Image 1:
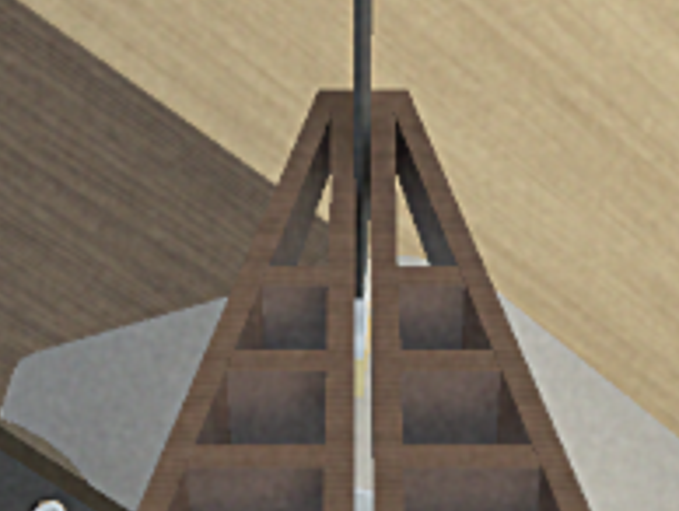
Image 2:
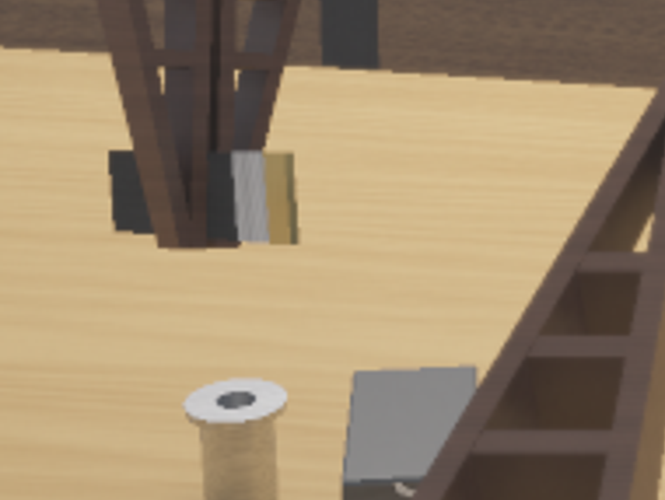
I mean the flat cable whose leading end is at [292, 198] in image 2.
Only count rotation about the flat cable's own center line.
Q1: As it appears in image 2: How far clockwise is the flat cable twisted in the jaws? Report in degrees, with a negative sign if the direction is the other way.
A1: -4
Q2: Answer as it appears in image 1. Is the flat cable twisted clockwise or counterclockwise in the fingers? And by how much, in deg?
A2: 4 deg clockwise
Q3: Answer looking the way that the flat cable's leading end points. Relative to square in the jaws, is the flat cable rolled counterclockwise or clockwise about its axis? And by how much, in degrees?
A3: 4 deg clockwise
